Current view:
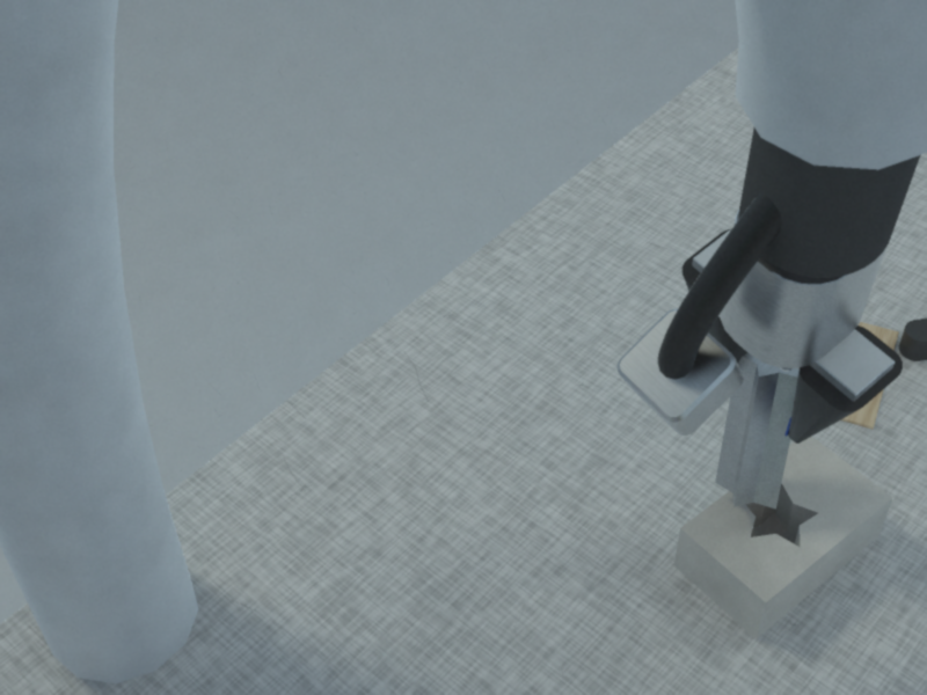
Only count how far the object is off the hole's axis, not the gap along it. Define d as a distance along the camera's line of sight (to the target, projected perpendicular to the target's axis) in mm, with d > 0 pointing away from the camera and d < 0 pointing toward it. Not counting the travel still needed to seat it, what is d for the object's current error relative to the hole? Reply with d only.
3
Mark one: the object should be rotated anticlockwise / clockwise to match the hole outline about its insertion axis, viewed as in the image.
clockwise
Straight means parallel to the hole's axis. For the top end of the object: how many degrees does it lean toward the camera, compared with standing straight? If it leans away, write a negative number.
-16°
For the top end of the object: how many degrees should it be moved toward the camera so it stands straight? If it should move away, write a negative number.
+16°
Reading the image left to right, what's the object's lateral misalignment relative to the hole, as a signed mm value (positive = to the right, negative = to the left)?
-16 mm
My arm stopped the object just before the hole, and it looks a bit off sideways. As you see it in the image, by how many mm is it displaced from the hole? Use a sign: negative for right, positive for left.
+16 mm
